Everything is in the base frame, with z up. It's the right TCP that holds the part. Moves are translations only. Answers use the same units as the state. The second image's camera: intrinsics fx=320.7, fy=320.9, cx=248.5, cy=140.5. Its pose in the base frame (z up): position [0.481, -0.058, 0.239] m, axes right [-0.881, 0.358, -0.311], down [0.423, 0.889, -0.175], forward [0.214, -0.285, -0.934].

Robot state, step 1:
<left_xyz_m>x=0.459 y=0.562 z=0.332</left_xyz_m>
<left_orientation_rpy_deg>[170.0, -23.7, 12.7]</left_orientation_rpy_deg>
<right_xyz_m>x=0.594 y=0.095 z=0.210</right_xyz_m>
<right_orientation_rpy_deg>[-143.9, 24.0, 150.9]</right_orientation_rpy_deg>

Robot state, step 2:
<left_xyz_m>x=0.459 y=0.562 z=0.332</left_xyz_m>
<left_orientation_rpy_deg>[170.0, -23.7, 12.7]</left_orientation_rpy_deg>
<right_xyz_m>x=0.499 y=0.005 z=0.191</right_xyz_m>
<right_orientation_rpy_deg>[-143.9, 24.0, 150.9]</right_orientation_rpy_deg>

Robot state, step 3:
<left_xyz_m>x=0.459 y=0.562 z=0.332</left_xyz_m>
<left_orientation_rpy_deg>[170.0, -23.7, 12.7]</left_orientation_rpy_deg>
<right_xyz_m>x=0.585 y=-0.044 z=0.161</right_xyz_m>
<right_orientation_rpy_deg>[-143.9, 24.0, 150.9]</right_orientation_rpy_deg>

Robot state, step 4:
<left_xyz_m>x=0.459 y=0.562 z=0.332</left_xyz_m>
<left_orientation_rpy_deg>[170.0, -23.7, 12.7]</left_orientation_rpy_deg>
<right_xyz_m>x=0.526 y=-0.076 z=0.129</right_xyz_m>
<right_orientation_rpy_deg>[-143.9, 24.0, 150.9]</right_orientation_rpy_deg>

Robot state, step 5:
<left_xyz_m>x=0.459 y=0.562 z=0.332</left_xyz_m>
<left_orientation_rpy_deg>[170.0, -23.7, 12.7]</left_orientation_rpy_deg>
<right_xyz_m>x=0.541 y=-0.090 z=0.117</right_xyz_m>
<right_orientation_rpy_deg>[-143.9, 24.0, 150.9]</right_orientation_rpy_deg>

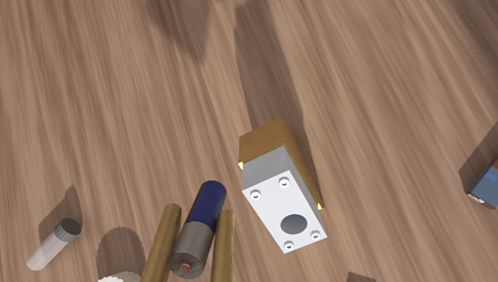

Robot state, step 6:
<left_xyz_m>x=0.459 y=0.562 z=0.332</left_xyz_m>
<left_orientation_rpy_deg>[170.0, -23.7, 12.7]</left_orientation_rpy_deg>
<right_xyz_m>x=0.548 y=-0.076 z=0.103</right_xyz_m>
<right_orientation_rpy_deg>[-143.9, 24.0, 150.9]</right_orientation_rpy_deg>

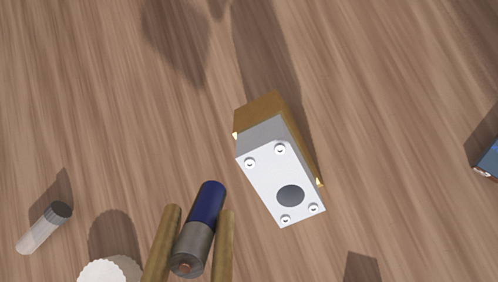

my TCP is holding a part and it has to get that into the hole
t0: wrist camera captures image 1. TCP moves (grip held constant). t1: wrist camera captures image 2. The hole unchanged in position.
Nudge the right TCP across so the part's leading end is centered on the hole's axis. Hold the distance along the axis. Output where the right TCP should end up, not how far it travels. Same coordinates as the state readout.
x=0.515 y=-0.056 z=0.085
